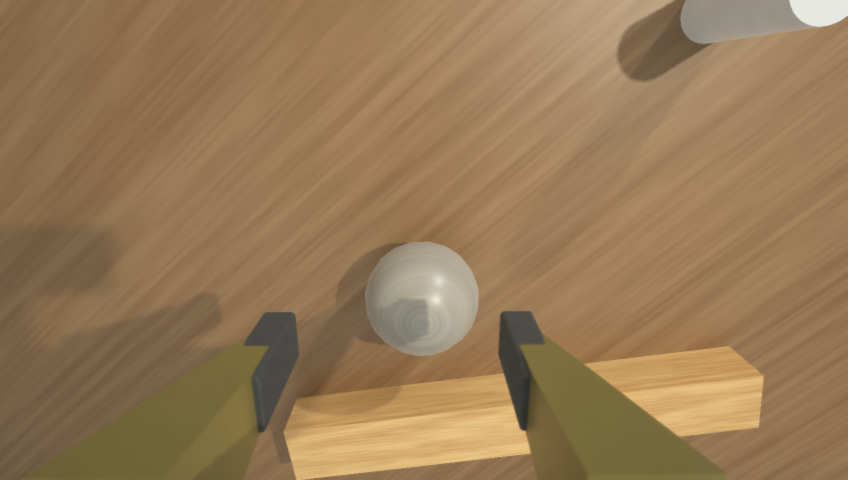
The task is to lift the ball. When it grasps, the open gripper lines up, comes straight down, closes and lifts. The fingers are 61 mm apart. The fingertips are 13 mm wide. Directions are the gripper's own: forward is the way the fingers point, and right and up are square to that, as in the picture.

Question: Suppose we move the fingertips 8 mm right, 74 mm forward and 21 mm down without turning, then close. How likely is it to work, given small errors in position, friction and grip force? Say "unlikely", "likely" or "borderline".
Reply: likely
